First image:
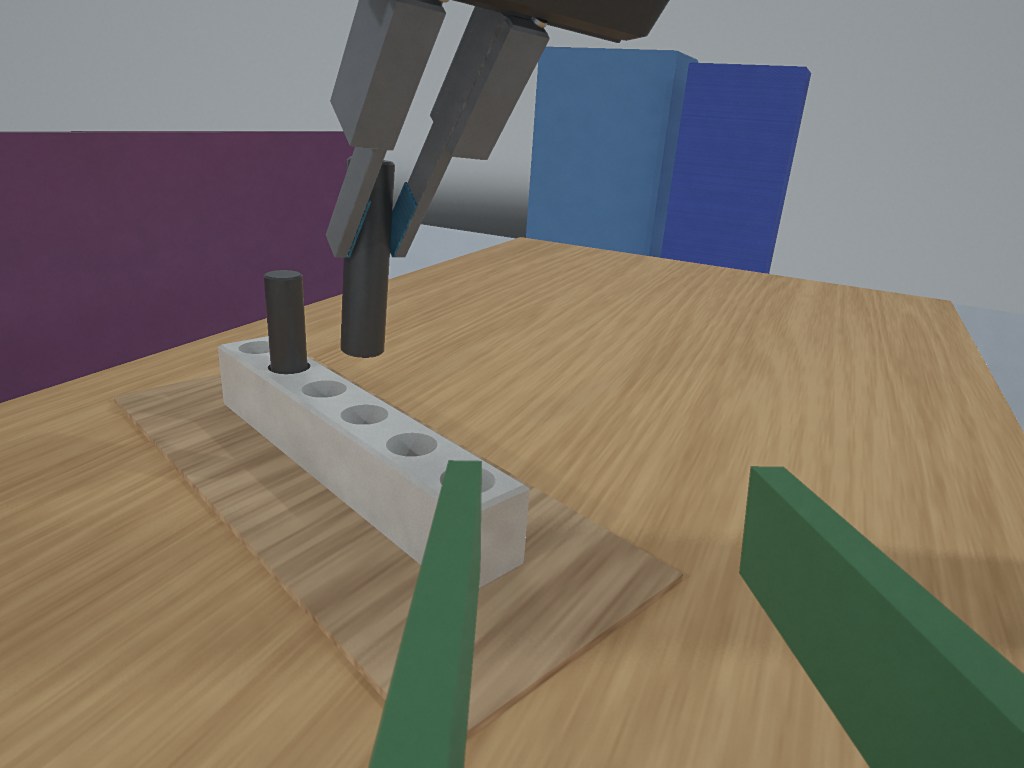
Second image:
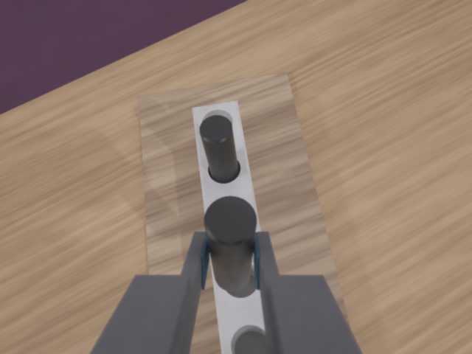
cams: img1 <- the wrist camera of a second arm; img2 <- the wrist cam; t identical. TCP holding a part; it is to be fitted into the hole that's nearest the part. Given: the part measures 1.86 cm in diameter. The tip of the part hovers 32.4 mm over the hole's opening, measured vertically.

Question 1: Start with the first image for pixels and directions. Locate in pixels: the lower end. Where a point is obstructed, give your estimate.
(362, 351)
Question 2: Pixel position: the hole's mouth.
(364, 414)
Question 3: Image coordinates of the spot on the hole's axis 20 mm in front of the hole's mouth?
(363, 373)
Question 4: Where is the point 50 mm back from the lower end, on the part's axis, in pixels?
(367, 235)
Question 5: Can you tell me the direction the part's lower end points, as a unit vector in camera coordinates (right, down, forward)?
[-0.12, 0.93, 0.34]
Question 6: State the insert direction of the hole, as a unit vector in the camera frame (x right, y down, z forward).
[-0.06, 0.92, 0.38]
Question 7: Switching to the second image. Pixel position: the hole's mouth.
(240, 279)
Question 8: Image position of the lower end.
(232, 273)
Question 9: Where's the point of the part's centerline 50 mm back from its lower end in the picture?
(231, 244)
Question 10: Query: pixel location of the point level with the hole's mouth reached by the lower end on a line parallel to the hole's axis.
(236, 287)
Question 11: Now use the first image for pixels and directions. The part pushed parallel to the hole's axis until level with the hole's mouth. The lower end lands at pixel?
(363, 419)
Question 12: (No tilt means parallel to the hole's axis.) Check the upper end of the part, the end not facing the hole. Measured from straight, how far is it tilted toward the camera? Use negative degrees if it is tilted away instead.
-2°
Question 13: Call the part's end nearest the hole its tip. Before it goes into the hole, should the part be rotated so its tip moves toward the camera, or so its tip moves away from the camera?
It should be rotated so its tip moves away from the camera.
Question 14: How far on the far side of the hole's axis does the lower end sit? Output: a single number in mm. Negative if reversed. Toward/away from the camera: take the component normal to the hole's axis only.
-5.2
